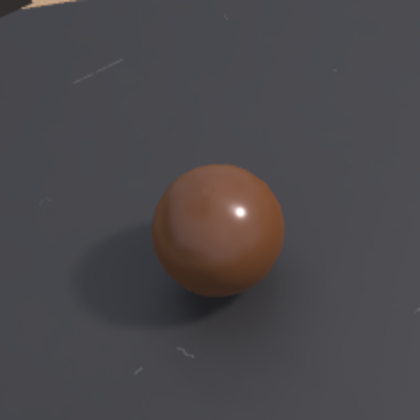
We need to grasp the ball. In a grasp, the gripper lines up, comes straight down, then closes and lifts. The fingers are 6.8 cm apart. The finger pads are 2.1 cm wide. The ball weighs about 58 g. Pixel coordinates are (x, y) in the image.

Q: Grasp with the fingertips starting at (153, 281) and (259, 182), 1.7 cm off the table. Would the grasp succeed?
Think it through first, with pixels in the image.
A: Way in: clear.
The fingers overlap it by 4.0 cm from their tips.
Width at the pads: 5.6 cm
Once gripped, the pads press on it head-on.
Weight: about 58 g
Center of mass: (217, 230), 1.0 cm horizontally from the middle of where it's gripped
The pads can hold that.
Answer: Yes.
